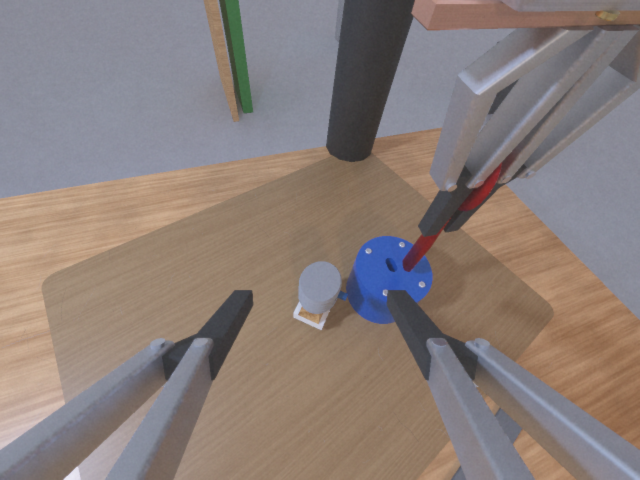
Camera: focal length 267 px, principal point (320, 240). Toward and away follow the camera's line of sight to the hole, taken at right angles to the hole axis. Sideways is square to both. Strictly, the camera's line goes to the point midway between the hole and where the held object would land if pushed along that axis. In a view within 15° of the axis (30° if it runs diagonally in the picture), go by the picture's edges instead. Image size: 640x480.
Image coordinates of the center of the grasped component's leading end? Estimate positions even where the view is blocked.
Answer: (405, 267)
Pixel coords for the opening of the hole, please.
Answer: (391, 264)
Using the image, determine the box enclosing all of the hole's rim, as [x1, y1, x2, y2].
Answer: [385, 257, 397, 271]
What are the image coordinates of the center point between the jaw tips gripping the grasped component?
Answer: (437, 227)
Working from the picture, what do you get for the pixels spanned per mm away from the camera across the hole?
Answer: 0.9
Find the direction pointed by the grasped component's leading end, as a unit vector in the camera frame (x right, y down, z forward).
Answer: [-0.08, 0.53, 0.85]
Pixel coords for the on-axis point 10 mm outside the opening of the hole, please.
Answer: (394, 259)
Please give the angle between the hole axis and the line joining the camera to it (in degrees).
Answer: 34 degrees
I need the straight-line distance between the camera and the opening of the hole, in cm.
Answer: 25.7 cm
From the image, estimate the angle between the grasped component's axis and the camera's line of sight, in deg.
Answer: 34 degrees
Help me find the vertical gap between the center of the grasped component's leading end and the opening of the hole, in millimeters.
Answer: 11.8 mm
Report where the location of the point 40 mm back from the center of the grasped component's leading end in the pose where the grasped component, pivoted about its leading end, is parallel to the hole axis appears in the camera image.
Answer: (423, 242)
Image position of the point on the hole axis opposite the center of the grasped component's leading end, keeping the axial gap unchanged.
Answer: (395, 258)
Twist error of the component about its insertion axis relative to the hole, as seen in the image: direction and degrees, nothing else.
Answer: clockwise 11°
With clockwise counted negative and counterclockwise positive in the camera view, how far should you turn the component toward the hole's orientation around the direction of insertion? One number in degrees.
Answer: +11°
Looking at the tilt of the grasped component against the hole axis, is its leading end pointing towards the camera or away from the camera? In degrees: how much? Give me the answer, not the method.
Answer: Away, 2 degrees
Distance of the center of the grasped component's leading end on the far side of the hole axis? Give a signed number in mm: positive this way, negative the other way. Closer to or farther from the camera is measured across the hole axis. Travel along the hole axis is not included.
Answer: -2.1
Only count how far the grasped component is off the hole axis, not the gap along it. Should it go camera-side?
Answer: No.
